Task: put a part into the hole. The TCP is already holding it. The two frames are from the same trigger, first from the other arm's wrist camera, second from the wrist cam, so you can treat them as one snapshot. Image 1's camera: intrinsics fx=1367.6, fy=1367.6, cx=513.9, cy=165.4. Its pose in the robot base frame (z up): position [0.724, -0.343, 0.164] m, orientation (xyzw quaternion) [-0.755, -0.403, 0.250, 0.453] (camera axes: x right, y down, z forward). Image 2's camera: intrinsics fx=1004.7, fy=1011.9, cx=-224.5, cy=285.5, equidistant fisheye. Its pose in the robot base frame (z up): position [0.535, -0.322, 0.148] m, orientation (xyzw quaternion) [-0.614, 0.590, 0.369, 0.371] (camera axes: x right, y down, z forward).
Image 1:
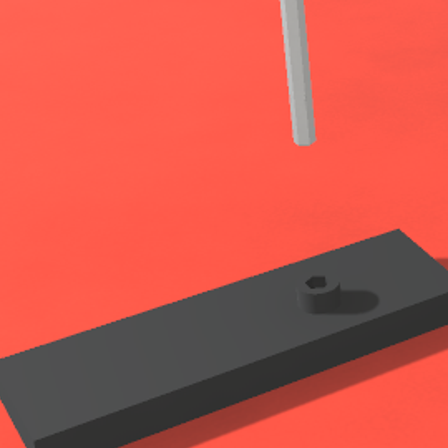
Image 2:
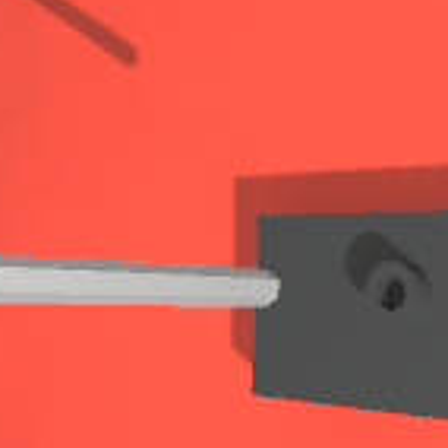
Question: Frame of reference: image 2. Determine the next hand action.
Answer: It's lined up and straight, so guide it straight in.
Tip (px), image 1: [304, 142]
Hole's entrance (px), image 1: [317, 282]
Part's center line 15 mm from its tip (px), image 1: [297, 59]
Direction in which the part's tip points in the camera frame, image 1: [0.01, 0.89, 0.46]
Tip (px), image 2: [266, 288]
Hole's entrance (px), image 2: [391, 293]
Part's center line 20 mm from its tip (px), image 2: [136, 283]
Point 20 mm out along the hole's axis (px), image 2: [305, 290]
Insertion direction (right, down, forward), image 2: [0.89, 0.02, 0.45]
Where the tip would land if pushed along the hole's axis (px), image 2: [391, 292]
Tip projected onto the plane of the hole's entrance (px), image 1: [317, 282]
